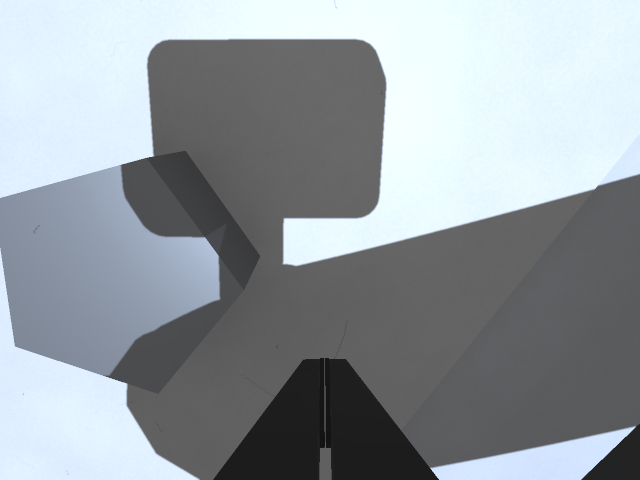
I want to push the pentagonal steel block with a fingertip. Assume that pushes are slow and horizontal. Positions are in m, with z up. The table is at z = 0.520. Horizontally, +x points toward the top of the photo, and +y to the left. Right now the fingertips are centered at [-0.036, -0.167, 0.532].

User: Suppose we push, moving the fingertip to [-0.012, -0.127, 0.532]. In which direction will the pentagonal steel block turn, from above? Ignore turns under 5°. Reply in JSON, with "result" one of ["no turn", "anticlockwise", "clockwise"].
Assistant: {"result": "no turn"}
